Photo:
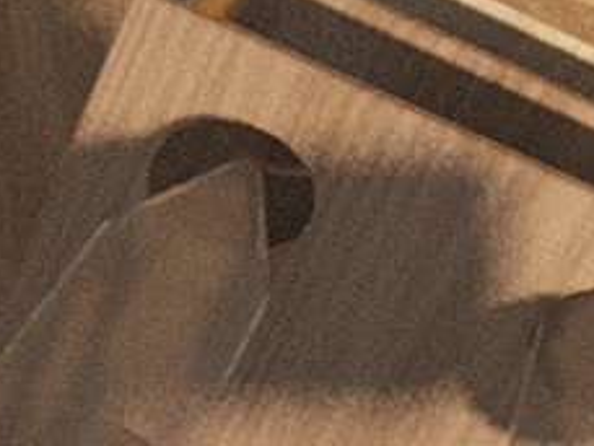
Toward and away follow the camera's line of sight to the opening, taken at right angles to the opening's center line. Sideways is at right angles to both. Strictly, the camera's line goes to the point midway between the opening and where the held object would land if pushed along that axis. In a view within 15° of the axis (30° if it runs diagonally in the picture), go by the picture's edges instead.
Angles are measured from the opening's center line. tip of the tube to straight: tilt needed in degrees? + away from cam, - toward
+2°

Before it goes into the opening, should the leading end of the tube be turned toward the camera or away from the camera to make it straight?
away

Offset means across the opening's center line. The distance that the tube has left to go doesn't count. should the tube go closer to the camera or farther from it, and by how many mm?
farther from the camera, 3 mm

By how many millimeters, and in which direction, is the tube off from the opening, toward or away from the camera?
3 mm toward the camera
